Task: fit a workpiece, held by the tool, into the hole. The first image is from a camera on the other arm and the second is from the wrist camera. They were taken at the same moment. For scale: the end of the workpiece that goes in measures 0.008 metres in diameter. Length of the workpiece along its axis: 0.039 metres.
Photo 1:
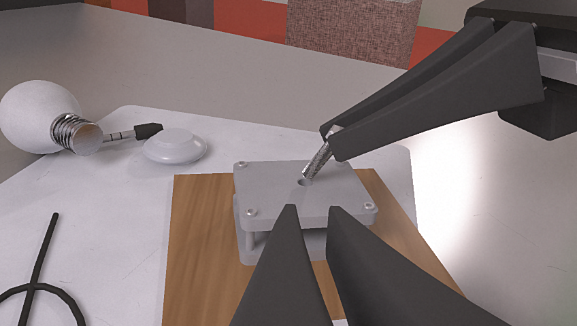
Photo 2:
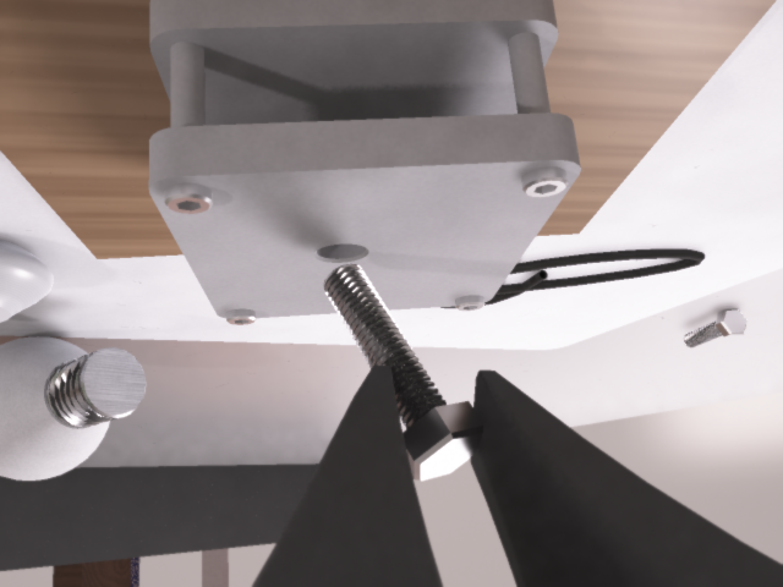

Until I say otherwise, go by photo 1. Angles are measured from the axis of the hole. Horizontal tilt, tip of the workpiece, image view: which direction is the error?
Left
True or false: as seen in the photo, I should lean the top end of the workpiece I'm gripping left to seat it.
True
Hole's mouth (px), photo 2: (341, 253)
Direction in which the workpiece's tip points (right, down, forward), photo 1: [-0.45, 0.59, 0.67]
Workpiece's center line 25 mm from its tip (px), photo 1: (328, 149)
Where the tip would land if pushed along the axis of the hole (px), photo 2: (340, 252)
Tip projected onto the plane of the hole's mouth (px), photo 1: (306, 181)
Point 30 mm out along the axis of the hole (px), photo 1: (310, 137)
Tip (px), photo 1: (307, 174)
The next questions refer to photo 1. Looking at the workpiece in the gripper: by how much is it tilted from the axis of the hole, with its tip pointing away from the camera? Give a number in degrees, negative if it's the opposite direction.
17
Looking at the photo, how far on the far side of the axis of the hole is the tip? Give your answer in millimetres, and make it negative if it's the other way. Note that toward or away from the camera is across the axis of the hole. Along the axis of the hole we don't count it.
0.4
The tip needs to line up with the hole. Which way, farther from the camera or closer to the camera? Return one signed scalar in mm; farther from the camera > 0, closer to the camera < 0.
-0.4
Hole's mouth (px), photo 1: (305, 182)
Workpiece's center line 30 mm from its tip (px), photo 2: (422, 408)
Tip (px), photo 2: (342, 278)
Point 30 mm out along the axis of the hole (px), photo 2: (352, 416)
